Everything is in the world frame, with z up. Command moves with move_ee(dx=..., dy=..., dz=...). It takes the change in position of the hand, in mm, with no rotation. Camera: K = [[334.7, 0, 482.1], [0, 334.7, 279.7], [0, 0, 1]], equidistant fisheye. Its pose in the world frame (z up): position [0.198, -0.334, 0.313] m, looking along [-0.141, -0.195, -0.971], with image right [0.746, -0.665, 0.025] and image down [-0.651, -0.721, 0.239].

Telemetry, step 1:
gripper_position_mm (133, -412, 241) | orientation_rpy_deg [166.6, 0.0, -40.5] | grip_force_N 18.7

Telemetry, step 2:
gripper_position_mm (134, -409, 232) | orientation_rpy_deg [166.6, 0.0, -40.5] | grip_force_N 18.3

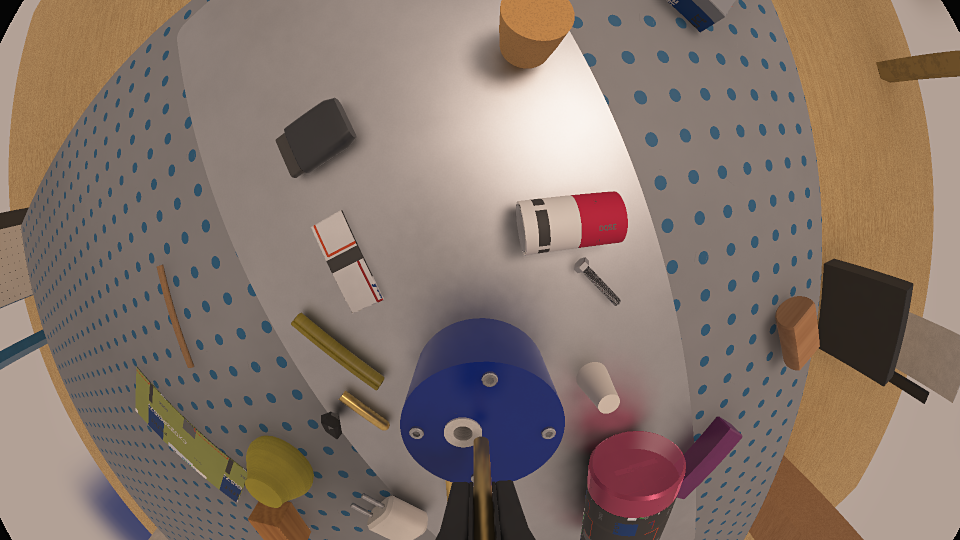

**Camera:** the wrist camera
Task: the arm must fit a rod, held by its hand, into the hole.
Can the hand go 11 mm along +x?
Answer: move_ee(dx=11, dy=0, dz=0)
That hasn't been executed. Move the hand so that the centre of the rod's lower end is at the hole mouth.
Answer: move_ee(dx=-7, dy=4, dz=-7)
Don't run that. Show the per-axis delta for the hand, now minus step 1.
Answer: (1, 3, -9)
